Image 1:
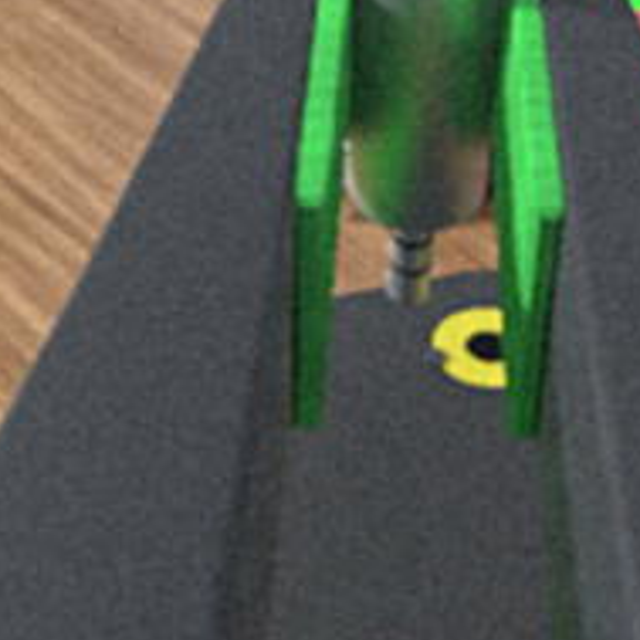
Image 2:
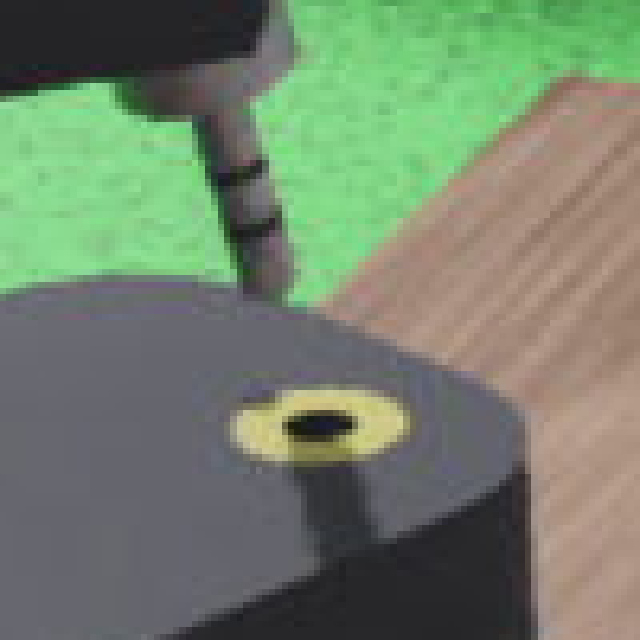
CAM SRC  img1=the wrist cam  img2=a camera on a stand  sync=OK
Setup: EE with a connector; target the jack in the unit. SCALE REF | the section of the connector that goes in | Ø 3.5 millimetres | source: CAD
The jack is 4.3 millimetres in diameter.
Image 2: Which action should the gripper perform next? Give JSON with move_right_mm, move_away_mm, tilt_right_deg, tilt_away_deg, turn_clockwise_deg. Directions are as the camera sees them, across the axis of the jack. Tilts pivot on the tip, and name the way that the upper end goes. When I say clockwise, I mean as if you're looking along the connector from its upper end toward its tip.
{"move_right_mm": 2.1, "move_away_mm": -6.8, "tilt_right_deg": 12, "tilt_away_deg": 4, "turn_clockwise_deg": 0}
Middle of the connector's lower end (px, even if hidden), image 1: (408,292)
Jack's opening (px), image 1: (489,347)
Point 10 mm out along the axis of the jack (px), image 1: (498,255)
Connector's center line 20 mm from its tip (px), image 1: (419,127)
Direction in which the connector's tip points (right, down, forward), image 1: [-0.03, 0.65, 0.76]
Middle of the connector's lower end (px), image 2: (273,290)
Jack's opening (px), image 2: (319,426)
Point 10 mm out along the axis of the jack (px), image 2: (309,260)
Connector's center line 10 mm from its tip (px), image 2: (226,135)
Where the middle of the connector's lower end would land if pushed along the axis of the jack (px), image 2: (278,376)
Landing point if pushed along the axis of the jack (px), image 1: (405,340)

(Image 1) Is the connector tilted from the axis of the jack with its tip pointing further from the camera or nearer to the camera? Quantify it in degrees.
12° further

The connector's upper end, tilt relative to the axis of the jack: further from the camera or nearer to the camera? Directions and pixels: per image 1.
Nearer
